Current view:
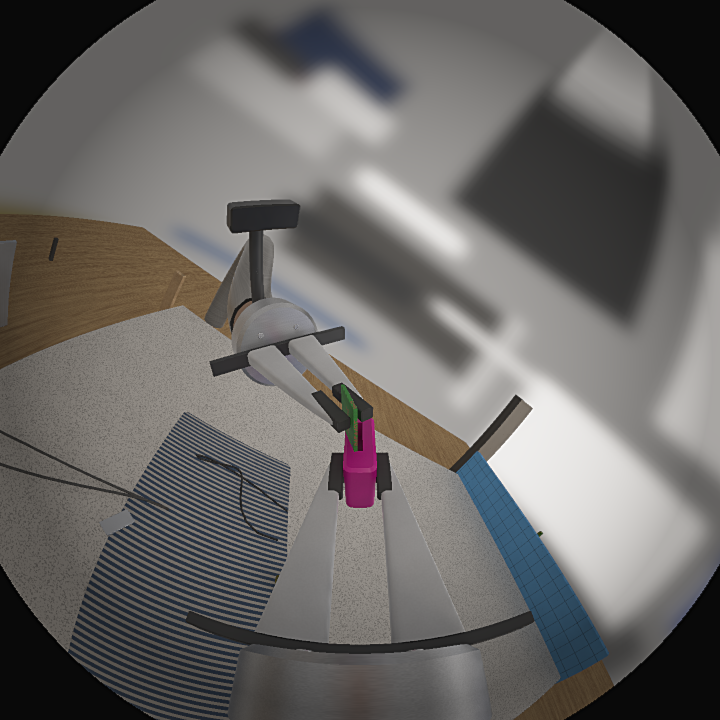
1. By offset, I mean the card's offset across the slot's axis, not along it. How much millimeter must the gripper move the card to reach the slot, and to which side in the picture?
6 mm to the right

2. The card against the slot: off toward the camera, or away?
toward the camera

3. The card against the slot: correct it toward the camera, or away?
away

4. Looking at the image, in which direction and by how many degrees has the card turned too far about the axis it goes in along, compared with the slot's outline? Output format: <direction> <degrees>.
counterclockwise 19

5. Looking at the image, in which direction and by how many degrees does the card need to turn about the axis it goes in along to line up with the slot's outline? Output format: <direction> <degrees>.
clockwise 19

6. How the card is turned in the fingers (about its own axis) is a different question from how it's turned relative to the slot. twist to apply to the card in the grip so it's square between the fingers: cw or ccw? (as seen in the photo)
ccw
